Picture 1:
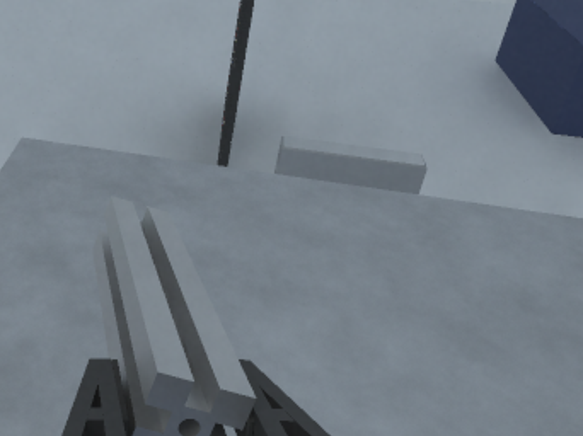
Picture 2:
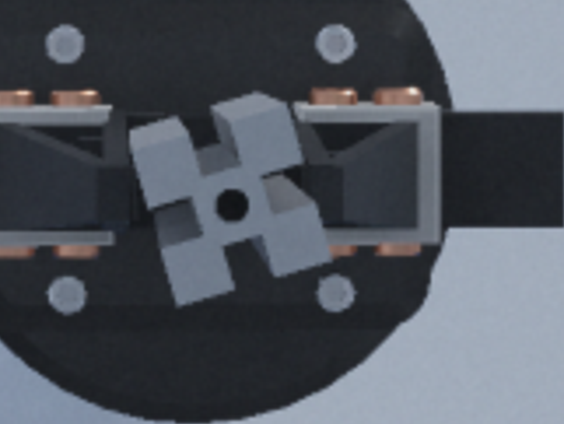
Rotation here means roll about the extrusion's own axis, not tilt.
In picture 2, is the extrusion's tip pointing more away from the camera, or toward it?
Toward

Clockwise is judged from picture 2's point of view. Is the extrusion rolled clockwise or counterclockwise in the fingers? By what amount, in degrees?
16° counterclockwise

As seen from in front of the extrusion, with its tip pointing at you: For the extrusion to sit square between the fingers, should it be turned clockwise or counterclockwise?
Clockwise

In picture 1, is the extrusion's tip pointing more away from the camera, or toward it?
Away
